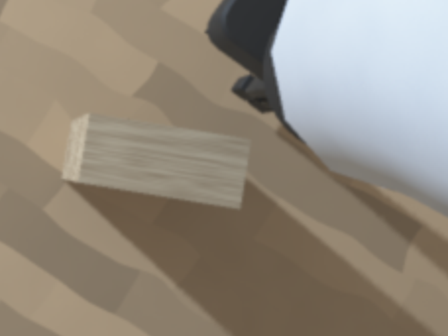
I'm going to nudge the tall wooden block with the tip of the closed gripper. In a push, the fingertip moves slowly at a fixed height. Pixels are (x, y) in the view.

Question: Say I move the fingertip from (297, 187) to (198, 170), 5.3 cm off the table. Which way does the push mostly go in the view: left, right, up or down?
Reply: left

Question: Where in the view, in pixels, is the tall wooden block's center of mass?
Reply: (147, 160)

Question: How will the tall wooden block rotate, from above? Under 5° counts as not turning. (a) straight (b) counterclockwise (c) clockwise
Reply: a
